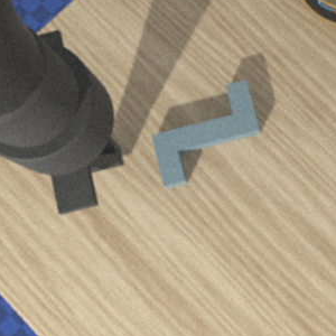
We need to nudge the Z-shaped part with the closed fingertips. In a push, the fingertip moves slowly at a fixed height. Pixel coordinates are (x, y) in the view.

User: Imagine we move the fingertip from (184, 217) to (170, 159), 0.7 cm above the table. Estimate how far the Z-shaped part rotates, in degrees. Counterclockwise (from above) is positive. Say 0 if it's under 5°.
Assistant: -21
